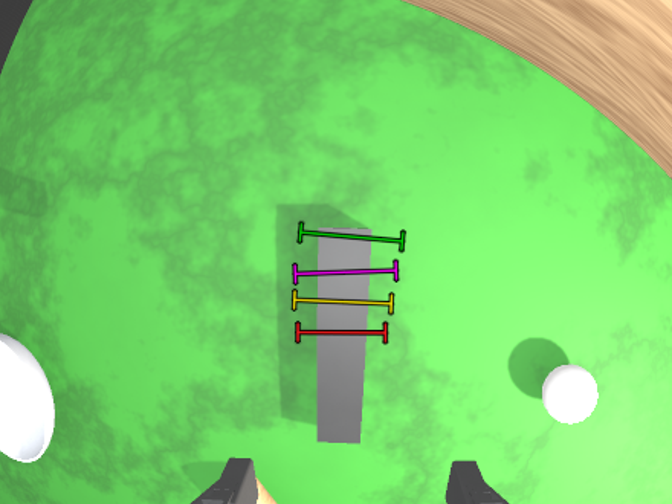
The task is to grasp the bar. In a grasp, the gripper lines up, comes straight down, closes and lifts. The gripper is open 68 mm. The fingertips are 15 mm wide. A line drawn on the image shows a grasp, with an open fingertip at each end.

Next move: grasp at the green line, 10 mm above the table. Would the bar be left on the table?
No.
